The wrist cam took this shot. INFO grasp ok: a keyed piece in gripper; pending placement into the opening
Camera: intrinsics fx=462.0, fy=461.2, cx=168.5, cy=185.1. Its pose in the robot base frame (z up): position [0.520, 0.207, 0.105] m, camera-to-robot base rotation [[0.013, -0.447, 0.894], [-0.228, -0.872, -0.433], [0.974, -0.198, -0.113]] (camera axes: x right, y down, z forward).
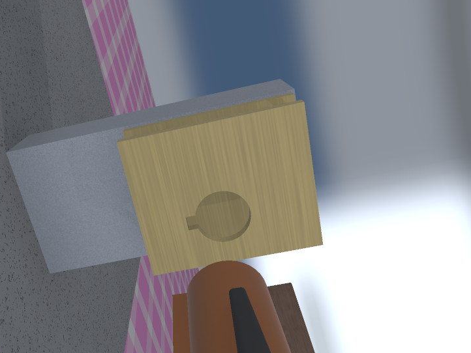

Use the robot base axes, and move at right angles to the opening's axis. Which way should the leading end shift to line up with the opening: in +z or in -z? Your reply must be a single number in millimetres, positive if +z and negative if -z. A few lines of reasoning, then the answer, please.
Move right ≈ 3.1 mm, along [-0.01, -0.05, 1.00]
Move away from the camera ≈ 5.5 mm, along [-0.11, -0.99, -0.05]
z: 3.1 × 1.0 + 5.5 × -0.05 = 2.8 mm
Answer: 2.8
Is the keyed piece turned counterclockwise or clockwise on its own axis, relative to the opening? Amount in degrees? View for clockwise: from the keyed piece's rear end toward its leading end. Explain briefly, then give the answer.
Across its leading end, its midline runs from (180, 302) to (274, 289)
Matched to the opening, that would run from (181, 305) to (273, 287)
So it's rolled about 4° clockwise
Answer: 4° clockwise
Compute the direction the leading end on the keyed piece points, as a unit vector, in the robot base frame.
[0.99, -0.10, -0.04]
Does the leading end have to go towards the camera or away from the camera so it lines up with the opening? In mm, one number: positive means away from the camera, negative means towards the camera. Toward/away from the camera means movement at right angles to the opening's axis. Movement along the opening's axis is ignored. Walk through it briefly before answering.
Leading end at (227, 296), opening at (222, 216)
Gap along the axis ≈ 73.1 mm
Pushed straight in, it lands at (214, 207)
Its miss has a component of 10.8 px towards the camera
Scale that way ≈ 1.94 px/mm
Offset = 10.8 / 1.94 = 5.6 mm
Answer: 5.6
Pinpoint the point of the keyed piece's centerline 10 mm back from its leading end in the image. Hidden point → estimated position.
(230, 315)
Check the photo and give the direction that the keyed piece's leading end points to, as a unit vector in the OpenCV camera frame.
[0.00, -0.35, 0.94]
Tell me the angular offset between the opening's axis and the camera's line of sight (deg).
25
